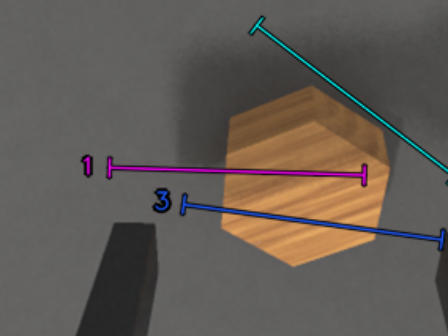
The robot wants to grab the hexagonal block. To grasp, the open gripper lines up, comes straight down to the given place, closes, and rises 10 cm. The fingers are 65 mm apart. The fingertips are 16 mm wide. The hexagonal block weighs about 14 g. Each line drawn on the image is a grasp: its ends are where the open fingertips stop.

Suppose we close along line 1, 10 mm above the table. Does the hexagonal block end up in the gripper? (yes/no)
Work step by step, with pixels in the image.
Open fingertips: (109, 167) and (364, 175)
Way in: a finger hits the hexagonal block at (372, 164).
Answer: no
